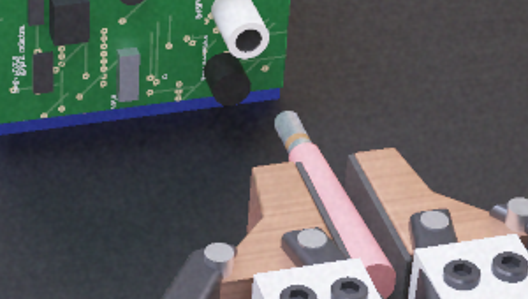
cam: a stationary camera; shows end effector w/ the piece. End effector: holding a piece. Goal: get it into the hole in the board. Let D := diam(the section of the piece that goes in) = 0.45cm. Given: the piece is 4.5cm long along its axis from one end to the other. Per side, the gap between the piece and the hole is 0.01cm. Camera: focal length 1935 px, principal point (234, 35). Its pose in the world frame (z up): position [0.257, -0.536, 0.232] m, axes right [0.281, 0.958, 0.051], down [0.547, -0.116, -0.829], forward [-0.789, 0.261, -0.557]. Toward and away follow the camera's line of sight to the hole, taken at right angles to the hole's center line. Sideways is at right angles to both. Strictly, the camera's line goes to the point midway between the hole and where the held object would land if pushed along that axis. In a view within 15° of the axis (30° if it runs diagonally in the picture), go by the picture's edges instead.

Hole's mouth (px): (248, 40)
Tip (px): (285, 120)
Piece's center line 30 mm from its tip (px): (340, 226)
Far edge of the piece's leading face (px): (290, 129)
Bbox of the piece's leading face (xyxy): [273, 110, 297, 130]
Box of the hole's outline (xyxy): [236, 30, 260, 51]
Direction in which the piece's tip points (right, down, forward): [-0.28, -0.55, 0.79]
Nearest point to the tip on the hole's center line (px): (286, 114)
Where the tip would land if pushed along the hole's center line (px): (247, 47)
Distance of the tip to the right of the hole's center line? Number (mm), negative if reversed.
-0.7
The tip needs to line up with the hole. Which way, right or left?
Right
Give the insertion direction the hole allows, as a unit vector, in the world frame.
[-1.00, 0.00, 0.00]
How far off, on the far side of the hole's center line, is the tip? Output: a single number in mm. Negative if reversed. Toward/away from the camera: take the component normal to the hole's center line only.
1.2
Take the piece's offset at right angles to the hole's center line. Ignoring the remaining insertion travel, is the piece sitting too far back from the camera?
Yes.
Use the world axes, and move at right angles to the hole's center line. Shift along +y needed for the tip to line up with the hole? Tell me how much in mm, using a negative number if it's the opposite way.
0.1
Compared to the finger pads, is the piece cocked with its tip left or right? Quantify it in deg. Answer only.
0 degrees
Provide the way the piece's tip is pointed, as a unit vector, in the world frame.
[-1.00, 0.00, 0.00]
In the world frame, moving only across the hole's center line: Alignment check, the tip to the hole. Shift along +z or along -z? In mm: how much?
+z, 1.4 mm
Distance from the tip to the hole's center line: 1.4 mm
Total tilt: 0 degrees
